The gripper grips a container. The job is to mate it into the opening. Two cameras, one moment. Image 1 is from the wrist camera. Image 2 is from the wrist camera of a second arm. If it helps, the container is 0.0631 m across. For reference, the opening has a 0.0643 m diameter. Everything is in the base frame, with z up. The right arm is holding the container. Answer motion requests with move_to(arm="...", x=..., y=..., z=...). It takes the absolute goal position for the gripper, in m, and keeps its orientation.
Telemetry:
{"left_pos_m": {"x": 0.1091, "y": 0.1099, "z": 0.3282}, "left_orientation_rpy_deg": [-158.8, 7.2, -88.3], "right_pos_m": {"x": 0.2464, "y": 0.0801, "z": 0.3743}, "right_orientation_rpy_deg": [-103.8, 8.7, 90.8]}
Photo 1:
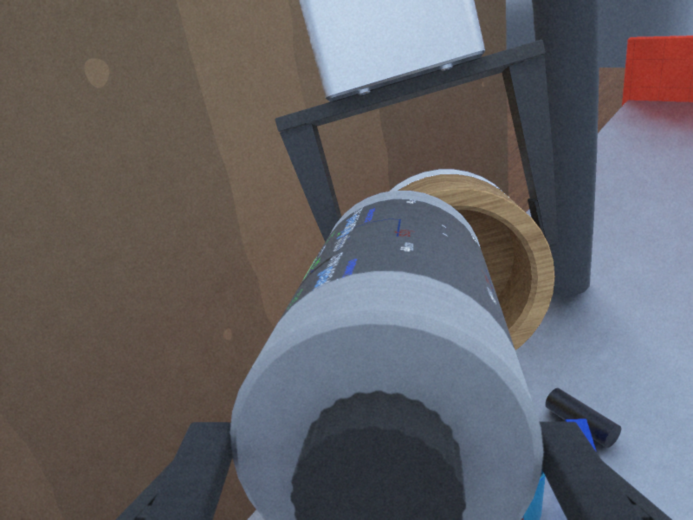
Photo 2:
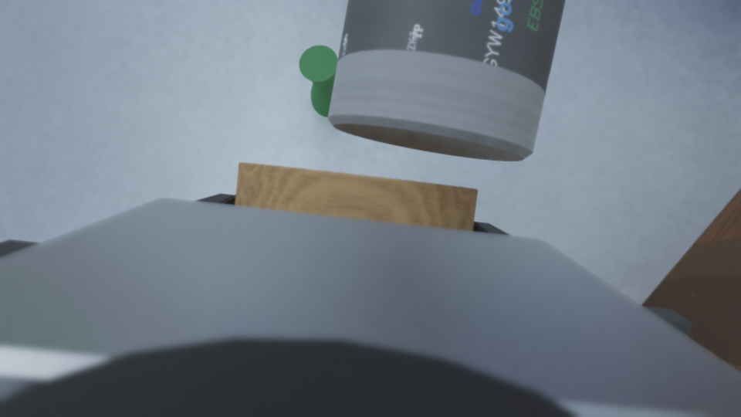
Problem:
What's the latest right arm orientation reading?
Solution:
[-103.8, 8.7, 90.8]
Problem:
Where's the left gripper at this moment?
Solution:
{"x": 0.1091, "y": 0.1099, "z": 0.3282}
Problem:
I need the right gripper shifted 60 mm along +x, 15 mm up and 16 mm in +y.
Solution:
move_to(arm="right", x=0.3064, y=0.0961, z=0.3893)
